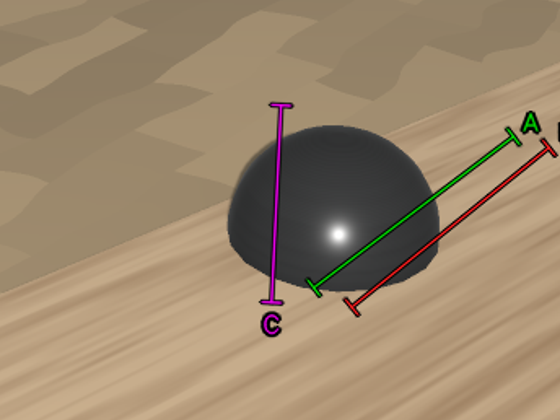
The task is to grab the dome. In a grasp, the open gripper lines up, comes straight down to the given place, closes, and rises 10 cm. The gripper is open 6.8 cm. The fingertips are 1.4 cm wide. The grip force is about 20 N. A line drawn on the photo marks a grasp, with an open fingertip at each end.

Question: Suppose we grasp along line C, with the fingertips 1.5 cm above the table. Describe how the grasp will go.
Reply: It slips out of the fingers as they lift.
